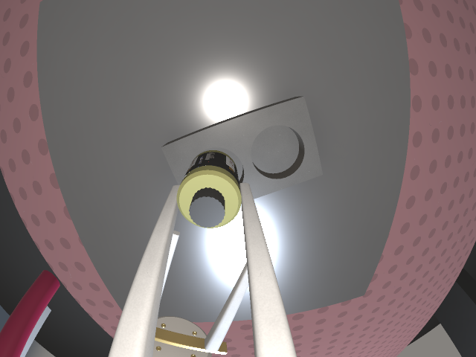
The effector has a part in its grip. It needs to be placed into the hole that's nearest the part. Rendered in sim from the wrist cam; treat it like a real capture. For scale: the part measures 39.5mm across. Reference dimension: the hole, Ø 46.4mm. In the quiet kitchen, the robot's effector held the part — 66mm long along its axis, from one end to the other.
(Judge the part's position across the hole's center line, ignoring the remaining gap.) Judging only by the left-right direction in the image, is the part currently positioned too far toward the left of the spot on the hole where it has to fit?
Yes
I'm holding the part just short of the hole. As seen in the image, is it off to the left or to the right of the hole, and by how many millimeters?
To the left, 2.8 mm
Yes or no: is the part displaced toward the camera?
Yes
